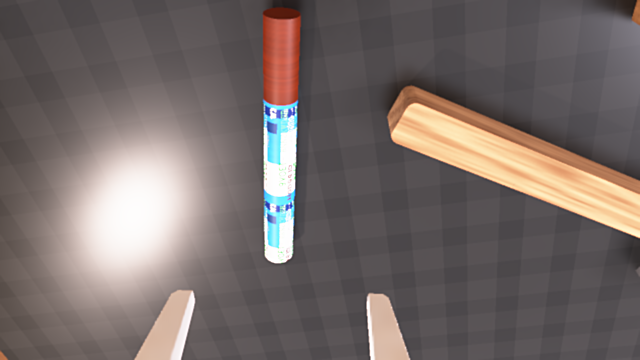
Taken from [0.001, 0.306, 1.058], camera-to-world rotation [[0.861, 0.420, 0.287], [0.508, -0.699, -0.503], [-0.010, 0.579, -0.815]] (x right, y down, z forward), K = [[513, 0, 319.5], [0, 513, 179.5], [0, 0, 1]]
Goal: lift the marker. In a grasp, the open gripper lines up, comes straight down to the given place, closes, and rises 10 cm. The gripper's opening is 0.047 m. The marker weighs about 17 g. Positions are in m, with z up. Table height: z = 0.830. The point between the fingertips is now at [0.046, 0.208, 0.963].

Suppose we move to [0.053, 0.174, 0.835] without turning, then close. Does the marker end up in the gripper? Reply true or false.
true

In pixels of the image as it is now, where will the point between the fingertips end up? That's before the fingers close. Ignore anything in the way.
[281, 149]

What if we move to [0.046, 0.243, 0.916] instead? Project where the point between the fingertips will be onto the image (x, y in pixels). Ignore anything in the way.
[343, 115]

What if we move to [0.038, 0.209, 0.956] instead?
[260, 265]

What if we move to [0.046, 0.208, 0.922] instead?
[289, 203]
